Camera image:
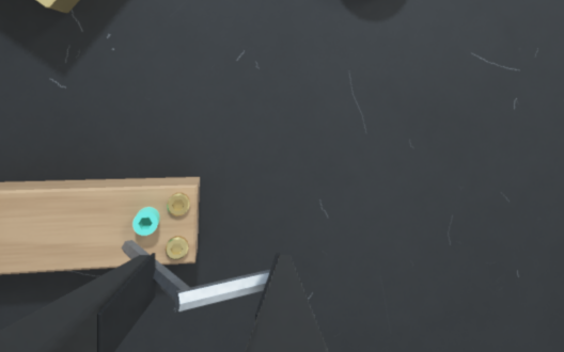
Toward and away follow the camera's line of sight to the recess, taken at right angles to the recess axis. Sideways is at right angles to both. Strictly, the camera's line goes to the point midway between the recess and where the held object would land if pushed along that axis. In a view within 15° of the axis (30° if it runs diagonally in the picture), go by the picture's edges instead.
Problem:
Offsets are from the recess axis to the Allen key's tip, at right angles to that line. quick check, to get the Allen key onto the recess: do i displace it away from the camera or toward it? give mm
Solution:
away from the camera, 2.0 mm
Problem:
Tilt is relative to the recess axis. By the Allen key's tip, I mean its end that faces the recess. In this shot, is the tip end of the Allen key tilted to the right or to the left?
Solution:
It's tilted to the left.
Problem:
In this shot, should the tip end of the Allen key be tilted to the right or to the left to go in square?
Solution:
It should be tilted to the right.
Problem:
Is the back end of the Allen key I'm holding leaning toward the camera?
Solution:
Yes.
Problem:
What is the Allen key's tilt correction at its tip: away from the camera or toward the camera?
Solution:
The tip needs 15° toward the camera.
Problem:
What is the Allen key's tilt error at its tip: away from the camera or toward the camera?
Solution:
The tip is off by 15° away from the camera.
